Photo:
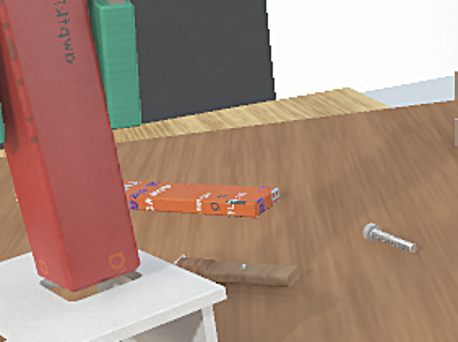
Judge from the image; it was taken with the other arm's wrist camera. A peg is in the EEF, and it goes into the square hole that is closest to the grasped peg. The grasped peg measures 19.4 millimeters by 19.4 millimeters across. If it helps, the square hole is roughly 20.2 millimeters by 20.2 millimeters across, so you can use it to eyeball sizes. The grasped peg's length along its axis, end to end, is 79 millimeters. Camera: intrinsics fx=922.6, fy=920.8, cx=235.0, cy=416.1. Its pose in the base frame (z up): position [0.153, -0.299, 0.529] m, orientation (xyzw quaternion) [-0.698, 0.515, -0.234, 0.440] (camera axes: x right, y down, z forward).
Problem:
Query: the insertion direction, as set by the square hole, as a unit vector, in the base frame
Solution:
[0.00, 0.00, -1.00]
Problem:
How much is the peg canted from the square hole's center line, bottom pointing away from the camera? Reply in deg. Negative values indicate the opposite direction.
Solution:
-2
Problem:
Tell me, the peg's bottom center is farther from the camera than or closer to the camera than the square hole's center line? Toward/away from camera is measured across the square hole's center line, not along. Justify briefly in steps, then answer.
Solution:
Bottom at (89, 273), square hole at (89, 279)
Gap along the axis ≈ 3.1 mm
Pushed straight in, it lands at (92, 285)
Its miss has a component of 7.1 px closer to the camera
Scale that way ≈ 1.47 px/mm
Offset = 7.1 / 1.47 = 4.8 mm
Final answer: closer
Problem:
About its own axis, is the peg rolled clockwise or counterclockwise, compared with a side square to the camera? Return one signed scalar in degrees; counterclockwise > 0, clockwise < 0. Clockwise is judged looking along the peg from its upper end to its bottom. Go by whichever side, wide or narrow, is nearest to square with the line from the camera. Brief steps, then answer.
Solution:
Across its bottom, its midline runs from (58, 285) to (120, 262)
Square to the camera, that would run from (54, 281) to (124, 266)
So it's rolled about 23° counterclockwise
Final answer: +23
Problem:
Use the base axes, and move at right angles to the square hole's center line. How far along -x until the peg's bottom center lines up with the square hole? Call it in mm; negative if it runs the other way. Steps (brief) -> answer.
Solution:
Move right ≈ -0.3 mm, along [0.55, -0.83, 0.00]
Move farther from the camera ≈ 4.8 mm, along [0.83, 0.55, 0.00]
x: -0.3 × 0.55 + 4.8 × 0.83 = 3.8 mm
Final answer: -3.8
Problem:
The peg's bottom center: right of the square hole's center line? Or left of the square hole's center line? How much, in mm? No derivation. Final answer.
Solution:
0.3 mm right
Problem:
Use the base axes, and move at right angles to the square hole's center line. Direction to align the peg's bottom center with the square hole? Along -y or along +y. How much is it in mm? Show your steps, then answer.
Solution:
Move right ≈ -0.3 mm, along [0.55, -0.83, 0.00]
Move farther from the camera ≈ 4.8 mm, along [0.83, 0.55, 0.00]
y: -0.3 × -0.83 + 4.8 × 0.55 = 2.9 mm
Final answer: 2.9 mm +y
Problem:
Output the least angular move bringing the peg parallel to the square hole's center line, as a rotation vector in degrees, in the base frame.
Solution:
[2, -1, 0]
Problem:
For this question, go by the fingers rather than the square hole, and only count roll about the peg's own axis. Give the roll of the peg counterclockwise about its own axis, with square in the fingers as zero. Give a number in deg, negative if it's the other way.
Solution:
+16
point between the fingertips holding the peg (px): (54, 128)
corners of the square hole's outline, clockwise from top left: (35, 282), (106, 257), (145, 275), (71, 303)
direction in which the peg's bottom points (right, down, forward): [0.15, 0.87, 0.47]
